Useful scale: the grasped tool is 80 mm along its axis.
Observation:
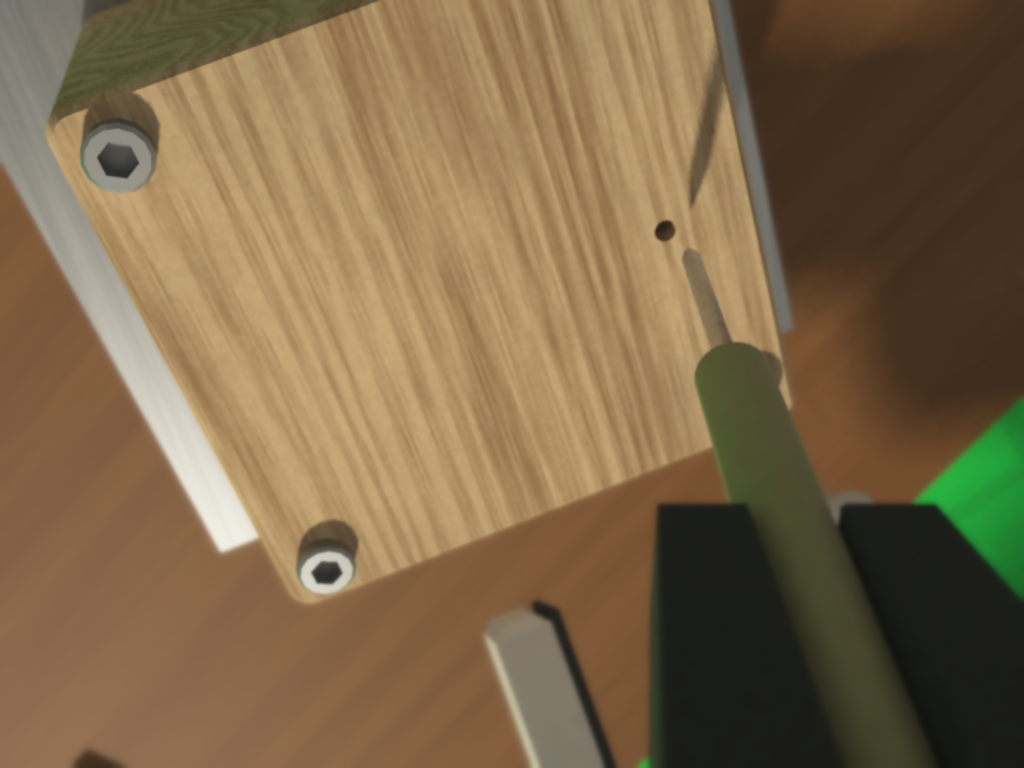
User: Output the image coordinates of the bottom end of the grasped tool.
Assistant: (687, 248)
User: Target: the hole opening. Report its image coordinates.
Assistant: (665, 230)
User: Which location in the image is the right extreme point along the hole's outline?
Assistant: (676, 229)
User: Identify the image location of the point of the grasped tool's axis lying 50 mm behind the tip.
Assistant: (782, 517)
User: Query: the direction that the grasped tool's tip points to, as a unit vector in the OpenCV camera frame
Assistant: [0.00, -0.47, 0.88]
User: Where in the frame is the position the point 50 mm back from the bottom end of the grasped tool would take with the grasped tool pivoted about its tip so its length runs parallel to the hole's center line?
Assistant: (939, 516)
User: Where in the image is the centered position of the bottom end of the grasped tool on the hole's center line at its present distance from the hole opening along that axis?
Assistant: (673, 239)
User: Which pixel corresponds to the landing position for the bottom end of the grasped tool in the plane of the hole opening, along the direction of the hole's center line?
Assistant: (679, 239)
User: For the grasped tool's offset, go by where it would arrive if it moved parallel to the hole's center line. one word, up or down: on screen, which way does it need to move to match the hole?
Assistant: up
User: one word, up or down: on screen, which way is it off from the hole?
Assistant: down
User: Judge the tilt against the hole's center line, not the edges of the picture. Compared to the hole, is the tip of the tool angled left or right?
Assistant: Right.
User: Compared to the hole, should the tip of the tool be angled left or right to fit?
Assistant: Left.
